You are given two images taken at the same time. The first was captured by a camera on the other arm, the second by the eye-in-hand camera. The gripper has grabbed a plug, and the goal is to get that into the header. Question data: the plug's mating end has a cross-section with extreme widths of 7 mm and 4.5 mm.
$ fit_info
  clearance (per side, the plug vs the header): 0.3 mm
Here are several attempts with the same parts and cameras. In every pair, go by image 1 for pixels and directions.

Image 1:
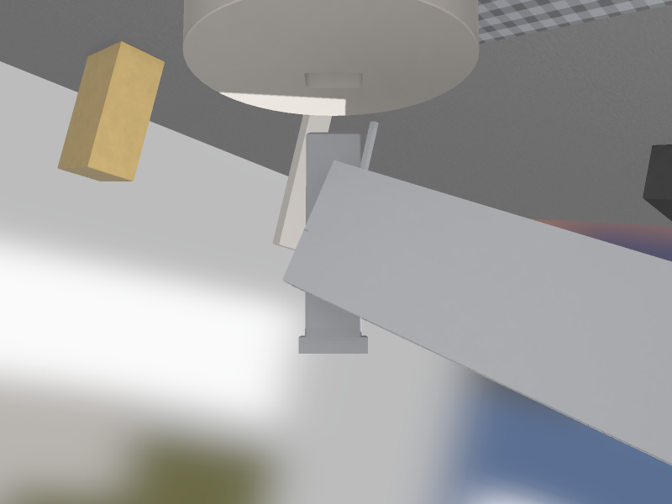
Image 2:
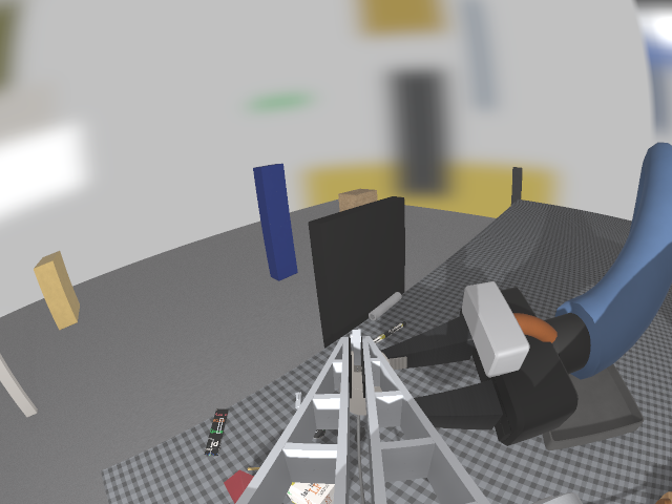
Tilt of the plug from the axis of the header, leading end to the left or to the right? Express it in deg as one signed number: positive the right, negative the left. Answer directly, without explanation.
0.0
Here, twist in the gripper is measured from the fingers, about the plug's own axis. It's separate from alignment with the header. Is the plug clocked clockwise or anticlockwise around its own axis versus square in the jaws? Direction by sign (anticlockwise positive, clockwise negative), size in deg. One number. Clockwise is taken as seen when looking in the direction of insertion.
0.0
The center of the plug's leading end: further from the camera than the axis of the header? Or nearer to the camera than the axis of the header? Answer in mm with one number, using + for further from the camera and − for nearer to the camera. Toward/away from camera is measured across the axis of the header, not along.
0.0
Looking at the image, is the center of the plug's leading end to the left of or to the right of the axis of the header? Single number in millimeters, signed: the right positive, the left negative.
0.0
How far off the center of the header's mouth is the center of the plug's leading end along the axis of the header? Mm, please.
7.7 mm

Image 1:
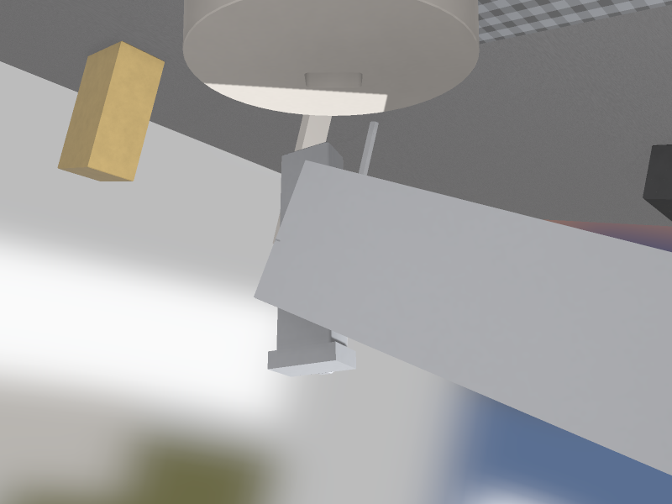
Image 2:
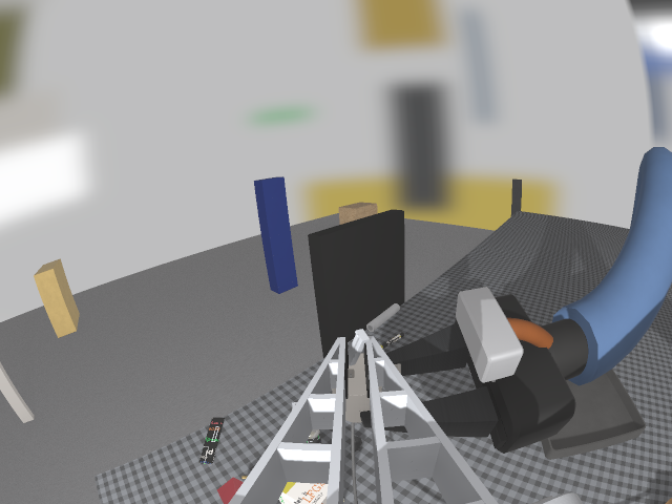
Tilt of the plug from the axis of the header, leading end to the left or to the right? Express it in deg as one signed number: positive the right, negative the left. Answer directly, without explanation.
-0.5
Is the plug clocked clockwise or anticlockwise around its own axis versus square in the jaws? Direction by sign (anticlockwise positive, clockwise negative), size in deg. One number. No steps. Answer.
26.7
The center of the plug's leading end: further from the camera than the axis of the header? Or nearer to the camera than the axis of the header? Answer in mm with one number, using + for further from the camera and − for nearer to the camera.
-0.1
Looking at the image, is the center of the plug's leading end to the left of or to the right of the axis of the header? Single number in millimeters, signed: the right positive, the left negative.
-2.8
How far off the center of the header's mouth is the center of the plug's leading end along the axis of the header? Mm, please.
10.3 mm

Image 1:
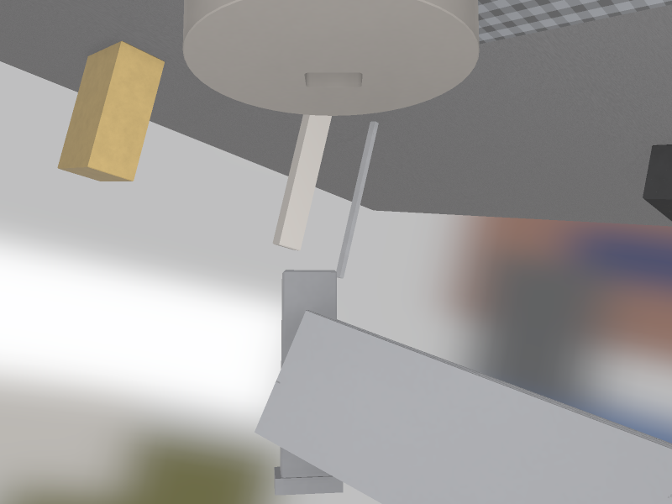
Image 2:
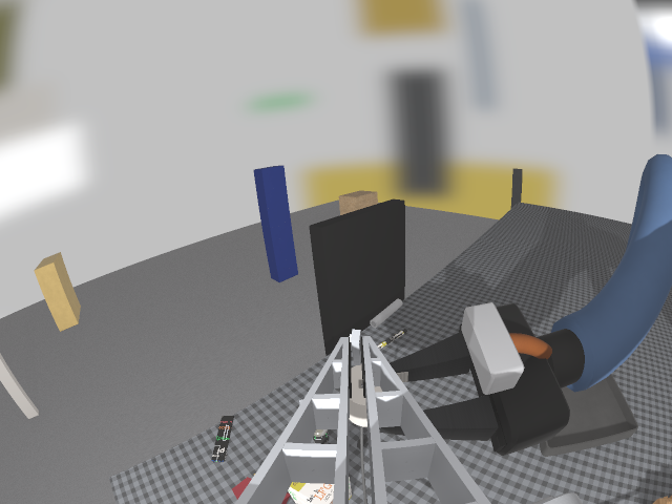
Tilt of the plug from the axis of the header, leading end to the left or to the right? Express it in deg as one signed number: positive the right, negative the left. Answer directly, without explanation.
0.1
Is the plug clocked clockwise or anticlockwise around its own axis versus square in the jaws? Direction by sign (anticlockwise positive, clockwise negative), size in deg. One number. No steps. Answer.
-7.6
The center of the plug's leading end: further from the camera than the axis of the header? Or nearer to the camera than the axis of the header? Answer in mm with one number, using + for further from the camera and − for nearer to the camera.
2.7
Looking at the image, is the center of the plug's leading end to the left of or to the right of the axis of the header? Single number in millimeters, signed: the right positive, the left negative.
-3.2
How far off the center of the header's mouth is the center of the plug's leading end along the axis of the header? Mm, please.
25.2 mm

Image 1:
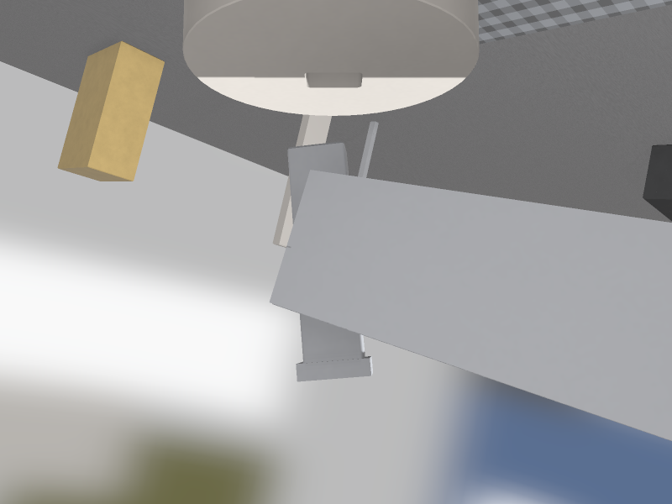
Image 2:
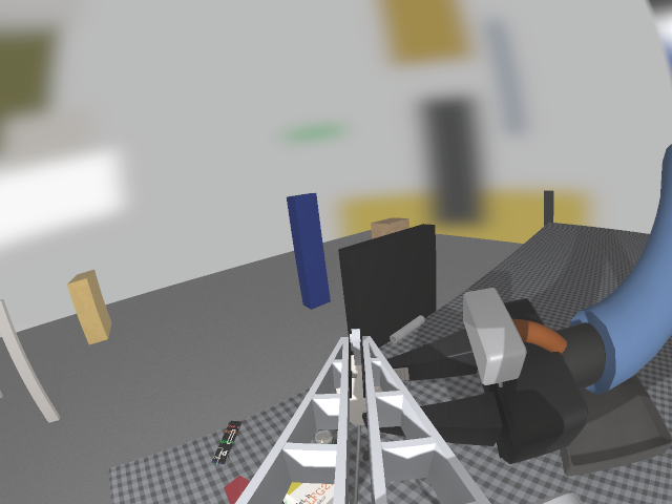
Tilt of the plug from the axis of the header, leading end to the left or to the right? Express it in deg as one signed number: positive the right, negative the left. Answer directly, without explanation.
-4.8
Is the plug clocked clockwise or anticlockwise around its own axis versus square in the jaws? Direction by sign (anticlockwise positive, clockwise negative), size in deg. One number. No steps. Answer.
0.0
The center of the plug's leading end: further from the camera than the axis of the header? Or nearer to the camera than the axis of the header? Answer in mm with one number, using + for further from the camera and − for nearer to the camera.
-3.5
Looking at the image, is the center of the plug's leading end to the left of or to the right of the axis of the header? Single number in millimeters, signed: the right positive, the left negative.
-2.1
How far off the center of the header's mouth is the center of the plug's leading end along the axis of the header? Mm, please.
10.4 mm

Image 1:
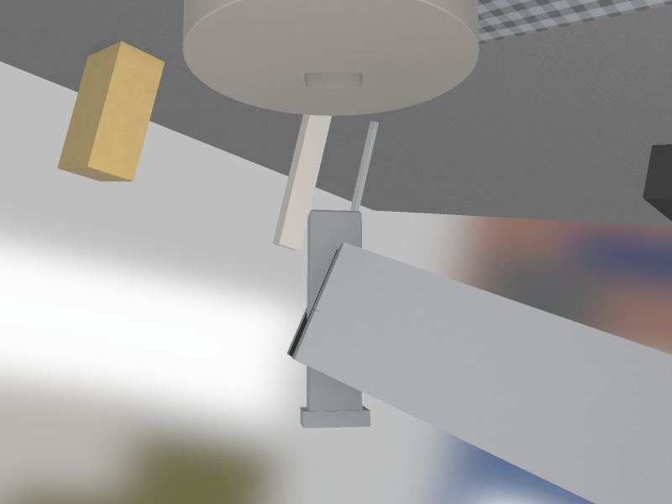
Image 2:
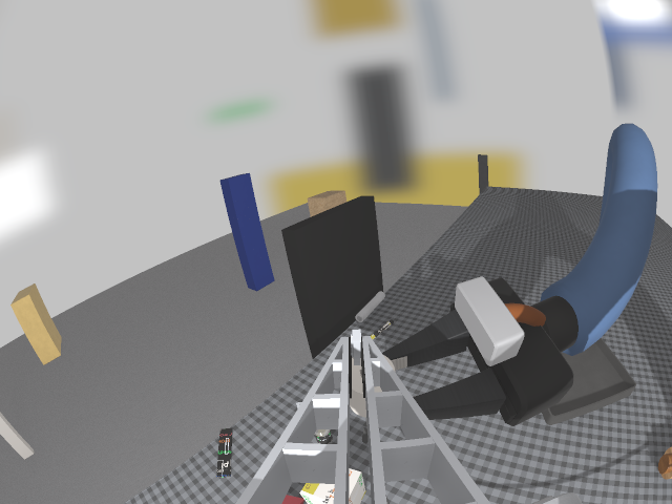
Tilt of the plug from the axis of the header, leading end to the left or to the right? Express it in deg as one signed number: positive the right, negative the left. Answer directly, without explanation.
-0.1
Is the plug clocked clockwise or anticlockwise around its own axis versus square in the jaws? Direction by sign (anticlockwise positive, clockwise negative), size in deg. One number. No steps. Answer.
0.0
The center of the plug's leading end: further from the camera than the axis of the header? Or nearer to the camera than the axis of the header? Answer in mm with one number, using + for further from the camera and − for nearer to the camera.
4.1
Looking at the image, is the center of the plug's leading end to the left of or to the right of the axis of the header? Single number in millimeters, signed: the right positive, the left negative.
0.1
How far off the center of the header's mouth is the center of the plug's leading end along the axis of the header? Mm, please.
17.2 mm
